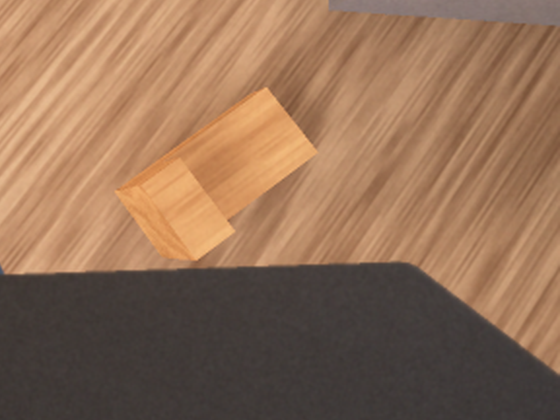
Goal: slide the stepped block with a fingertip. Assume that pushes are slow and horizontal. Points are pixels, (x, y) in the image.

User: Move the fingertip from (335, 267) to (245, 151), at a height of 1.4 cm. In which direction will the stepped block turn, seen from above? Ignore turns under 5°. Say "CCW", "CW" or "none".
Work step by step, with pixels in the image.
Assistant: In the image, it goes mostly up.
The center of mass is at (205, 181).
The push's line passes right of the center of mass.
Pushing up, right of the center of mass, turns it counterclockwise.
Answer: CCW
